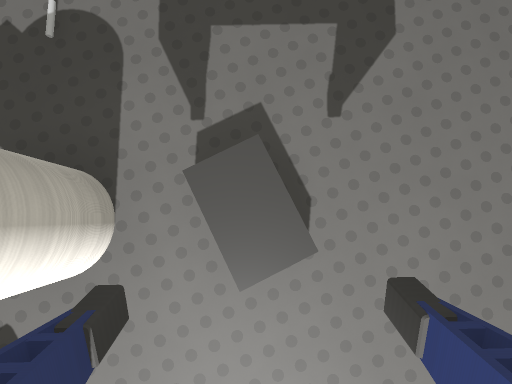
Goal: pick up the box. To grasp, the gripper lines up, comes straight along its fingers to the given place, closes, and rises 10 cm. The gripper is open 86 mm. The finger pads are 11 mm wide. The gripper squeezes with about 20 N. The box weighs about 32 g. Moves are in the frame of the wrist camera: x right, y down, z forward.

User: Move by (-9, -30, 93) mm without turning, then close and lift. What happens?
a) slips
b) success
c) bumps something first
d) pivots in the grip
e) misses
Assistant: b

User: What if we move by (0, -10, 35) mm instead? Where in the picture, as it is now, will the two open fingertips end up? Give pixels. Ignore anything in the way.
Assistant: (165, 248) and (346, 243)

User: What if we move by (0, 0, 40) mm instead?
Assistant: (168, 266) and (343, 262)
